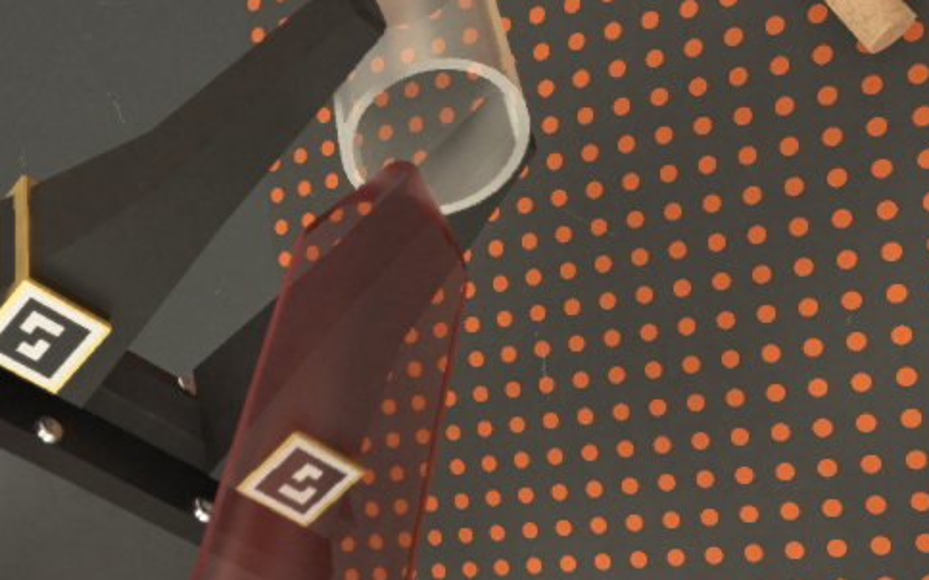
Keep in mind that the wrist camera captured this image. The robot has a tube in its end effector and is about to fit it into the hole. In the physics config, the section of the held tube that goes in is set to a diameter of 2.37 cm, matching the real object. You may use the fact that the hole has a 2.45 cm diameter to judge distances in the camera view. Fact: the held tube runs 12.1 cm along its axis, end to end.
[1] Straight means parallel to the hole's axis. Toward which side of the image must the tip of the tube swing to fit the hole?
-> Left
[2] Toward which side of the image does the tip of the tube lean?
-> Right
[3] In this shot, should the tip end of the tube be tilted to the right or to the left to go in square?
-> It should be tilted to the left.
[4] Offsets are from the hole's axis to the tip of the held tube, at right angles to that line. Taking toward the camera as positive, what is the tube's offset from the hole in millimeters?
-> 4.0 mm
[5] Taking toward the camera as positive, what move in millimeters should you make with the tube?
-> -4.0 mm
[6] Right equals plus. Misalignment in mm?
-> -5.5 mm
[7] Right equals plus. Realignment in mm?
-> 5.5 mm
